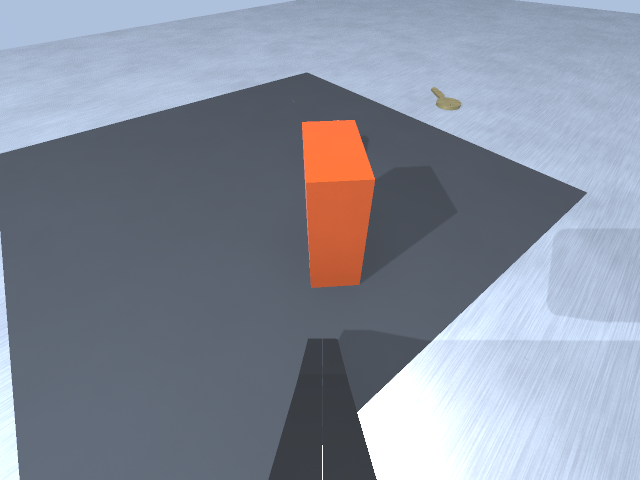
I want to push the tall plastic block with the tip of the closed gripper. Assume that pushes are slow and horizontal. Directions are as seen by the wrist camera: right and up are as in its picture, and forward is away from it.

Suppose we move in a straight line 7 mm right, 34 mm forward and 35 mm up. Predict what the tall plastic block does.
It slides along with almost no turn.

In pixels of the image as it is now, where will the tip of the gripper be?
[334, 269]
